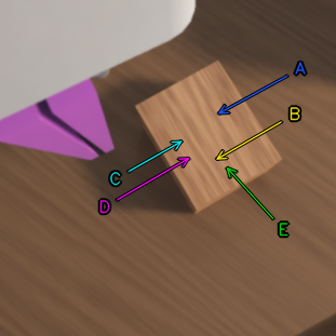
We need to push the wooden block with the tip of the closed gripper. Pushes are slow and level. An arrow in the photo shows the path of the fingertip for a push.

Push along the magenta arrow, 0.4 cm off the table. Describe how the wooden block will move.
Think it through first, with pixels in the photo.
The push goes from (117, 199) to (188, 158).
In the photo, it goes mostly right.
The center of mass is at (205, 141). Projected to the push's height, it's at (204, 147).
The push's line passes through the center of mass.
Pushing right, through the center of mass, slides it with almost no turn.
Answer: It slides along with almost no turn.
